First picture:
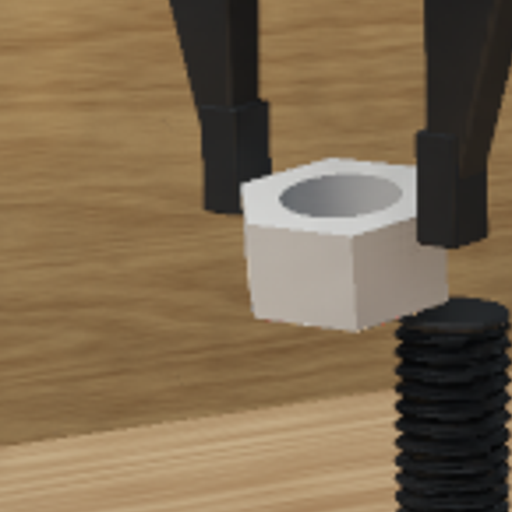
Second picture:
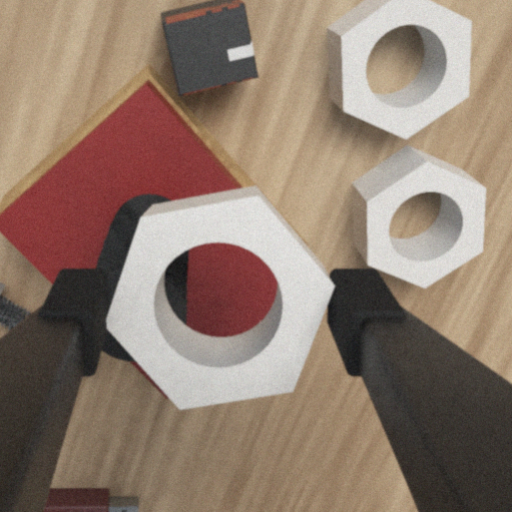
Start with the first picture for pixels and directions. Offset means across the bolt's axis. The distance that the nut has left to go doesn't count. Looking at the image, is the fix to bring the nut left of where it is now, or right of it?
The fix is to bring it right.
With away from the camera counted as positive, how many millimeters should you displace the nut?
-3 mm
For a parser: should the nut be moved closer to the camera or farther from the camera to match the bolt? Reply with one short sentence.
It should be moved closer to the camera.
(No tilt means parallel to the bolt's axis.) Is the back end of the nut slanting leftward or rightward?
It slants leftward.
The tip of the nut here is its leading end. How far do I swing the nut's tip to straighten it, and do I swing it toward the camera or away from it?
9.0°, toward the camera
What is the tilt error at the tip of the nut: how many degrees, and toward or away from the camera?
9.0° away from the camera
